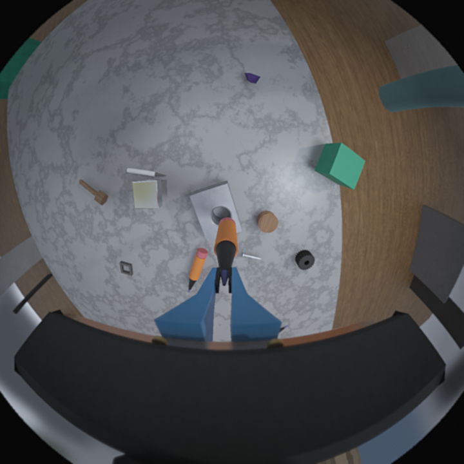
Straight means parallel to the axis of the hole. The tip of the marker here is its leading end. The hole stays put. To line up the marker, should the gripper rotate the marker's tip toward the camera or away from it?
Rotate the tip 3° toward the camera.
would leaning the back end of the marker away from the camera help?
yes
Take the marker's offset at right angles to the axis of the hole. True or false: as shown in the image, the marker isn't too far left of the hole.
True
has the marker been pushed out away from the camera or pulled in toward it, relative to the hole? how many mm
pulled in toward the camera, 5.5 mm
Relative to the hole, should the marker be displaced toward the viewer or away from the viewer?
Away from the viewer
